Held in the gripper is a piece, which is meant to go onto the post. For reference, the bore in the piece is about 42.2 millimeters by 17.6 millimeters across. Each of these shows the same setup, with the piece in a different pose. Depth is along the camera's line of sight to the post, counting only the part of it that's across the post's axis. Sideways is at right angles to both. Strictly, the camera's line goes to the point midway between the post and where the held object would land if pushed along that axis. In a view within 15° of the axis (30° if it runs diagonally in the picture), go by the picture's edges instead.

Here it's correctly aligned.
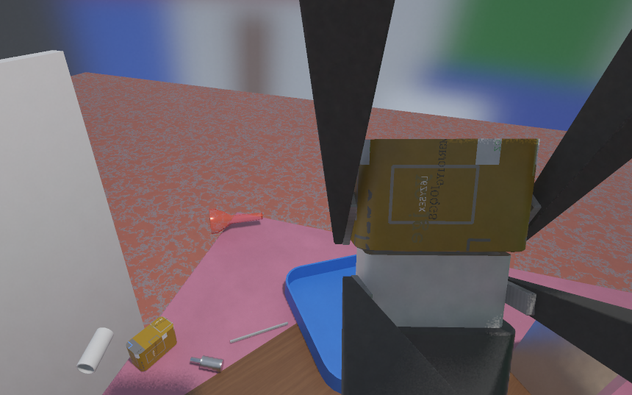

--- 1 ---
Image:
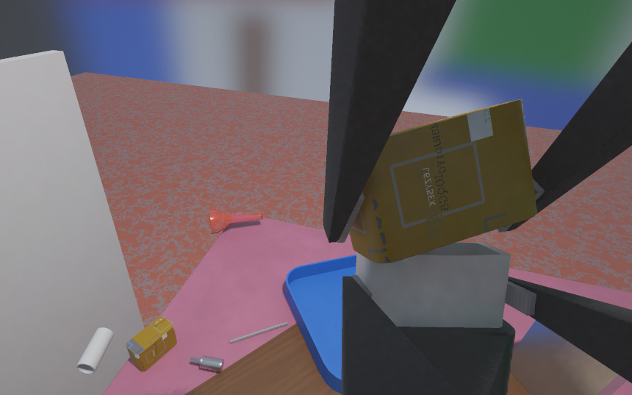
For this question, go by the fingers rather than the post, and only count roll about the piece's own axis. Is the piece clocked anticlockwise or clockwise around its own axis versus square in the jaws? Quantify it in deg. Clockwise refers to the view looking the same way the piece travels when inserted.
5° clockwise
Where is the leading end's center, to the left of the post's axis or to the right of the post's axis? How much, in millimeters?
2 mm right
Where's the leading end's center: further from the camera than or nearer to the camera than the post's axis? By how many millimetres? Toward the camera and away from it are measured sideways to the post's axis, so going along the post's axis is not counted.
5 mm nearer
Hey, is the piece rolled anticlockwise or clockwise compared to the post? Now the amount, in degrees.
11° anticlockwise
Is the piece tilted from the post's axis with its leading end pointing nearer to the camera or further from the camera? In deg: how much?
7° further
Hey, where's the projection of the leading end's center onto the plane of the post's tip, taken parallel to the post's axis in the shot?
(437, 253)

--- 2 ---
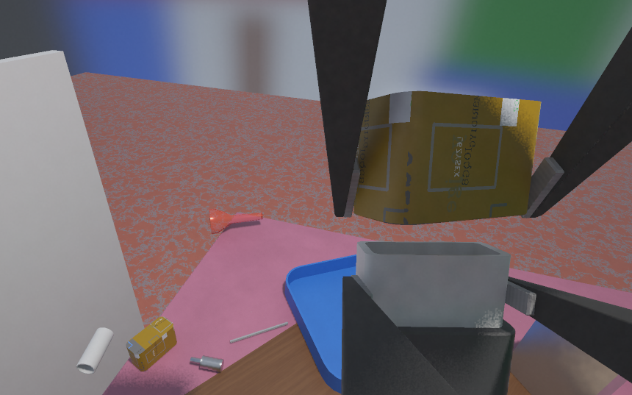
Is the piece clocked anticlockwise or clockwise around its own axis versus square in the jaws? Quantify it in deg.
23° anticlockwise
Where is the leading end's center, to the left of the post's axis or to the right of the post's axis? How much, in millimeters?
2 mm right
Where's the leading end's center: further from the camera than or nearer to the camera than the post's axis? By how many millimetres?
5 mm nearer
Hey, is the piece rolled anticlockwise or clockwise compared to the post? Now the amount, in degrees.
23° anticlockwise
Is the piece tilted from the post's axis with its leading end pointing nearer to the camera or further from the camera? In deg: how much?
0°
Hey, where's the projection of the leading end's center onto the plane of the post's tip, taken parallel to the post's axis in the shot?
(435, 252)

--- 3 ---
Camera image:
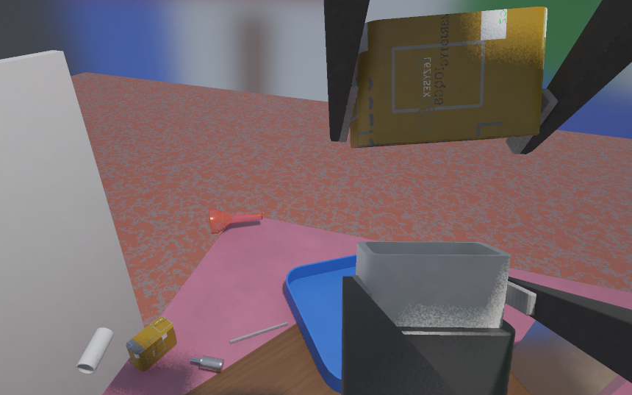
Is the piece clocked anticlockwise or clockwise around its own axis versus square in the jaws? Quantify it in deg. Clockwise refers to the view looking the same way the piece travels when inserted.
0°
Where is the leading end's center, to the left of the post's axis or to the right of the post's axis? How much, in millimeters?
0 mm
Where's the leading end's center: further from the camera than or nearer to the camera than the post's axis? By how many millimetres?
0 mm
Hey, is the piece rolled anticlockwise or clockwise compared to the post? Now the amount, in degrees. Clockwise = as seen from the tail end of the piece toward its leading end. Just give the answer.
0°
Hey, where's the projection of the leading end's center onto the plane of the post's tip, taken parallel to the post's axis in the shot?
(428, 247)

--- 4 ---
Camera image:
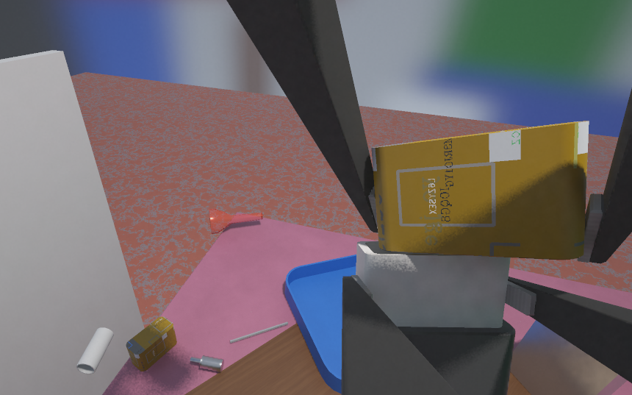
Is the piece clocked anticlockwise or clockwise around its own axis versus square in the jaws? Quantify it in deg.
5° anticlockwise
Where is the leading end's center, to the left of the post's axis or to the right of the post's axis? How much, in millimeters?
10 mm right
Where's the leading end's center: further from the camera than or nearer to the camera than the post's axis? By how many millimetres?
2 mm nearer
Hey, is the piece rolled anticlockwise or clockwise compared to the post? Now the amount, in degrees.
32° clockwise
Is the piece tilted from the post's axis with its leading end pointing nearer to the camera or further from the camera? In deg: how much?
4° further
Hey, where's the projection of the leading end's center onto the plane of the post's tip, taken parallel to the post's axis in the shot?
(468, 254)
